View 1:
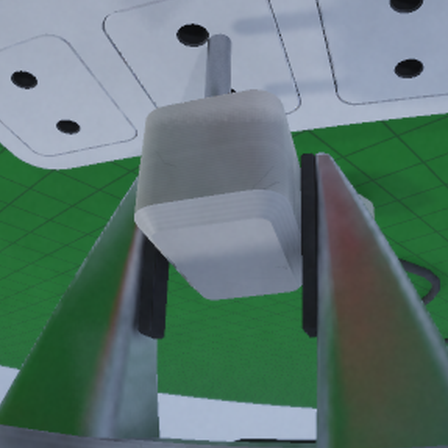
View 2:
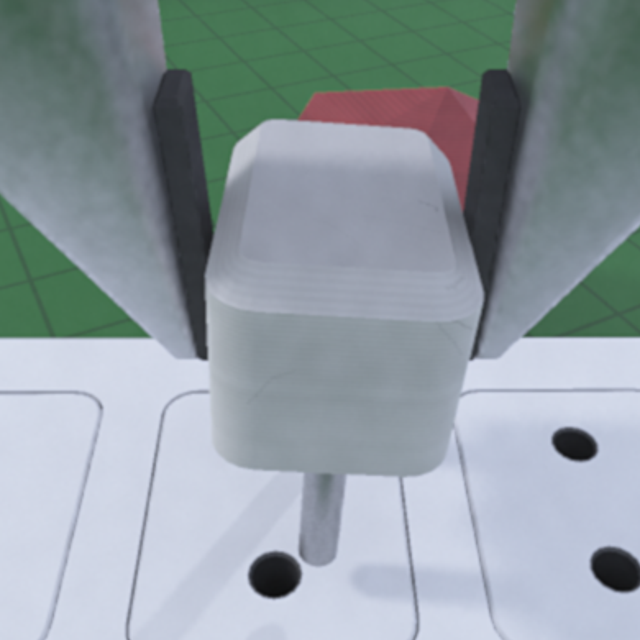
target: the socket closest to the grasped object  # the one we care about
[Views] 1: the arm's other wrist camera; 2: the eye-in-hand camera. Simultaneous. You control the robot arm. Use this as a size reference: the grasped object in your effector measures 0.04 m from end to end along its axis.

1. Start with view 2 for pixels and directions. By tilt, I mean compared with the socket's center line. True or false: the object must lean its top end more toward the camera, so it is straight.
True
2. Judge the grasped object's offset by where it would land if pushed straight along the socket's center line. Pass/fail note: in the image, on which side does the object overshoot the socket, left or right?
Right
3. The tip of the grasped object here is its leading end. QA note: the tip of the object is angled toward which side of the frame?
Left
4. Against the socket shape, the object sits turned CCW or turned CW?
CW
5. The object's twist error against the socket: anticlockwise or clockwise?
The twist error is clockwise.
